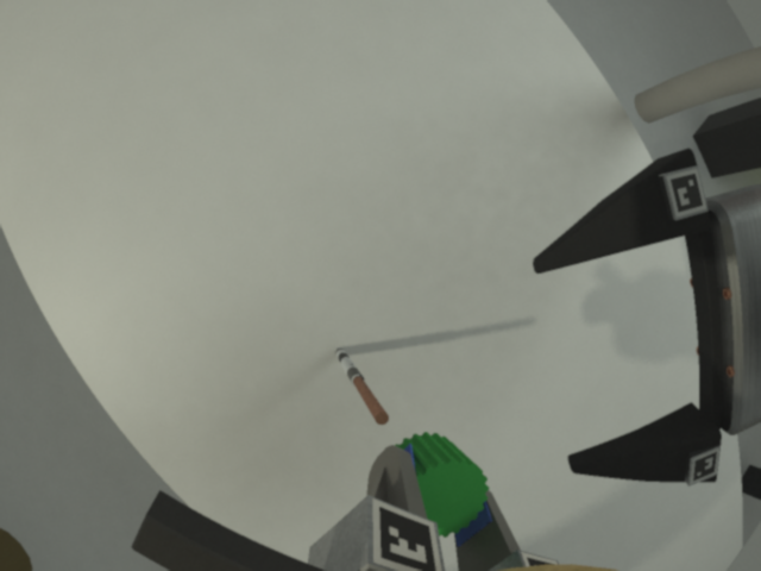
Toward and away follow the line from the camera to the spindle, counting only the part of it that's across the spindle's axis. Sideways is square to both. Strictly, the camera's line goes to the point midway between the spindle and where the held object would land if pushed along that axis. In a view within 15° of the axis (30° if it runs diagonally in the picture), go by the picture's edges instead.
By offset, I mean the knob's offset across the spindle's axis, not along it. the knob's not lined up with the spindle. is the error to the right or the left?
to the right
